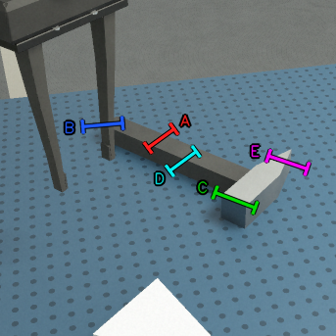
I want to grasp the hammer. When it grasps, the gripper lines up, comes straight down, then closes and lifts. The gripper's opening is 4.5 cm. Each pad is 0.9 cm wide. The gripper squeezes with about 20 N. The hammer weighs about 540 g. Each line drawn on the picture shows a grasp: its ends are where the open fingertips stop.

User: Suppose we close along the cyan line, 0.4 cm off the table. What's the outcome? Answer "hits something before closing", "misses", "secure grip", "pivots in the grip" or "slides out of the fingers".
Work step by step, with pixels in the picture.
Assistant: Open fingertips: (169, 170) and (196, 151)
Way in: clear.
The fingers overlap it by 1.6 cm from their tips.
Width at the pads: 2.4 cm
Once gripped, the pads press on it head-on.
Weight: about 540 g
Center of mass: (248, 185), 8.7 cm horizontally from the middle of where it's gripped
That's more twist than the pads can resist.
Answer: pivots in the grip
